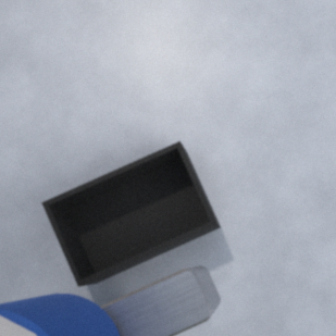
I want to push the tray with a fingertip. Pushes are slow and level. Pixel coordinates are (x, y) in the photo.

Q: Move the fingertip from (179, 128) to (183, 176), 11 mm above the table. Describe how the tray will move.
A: It slides, and turns clockwise by about 20° (seen from above).
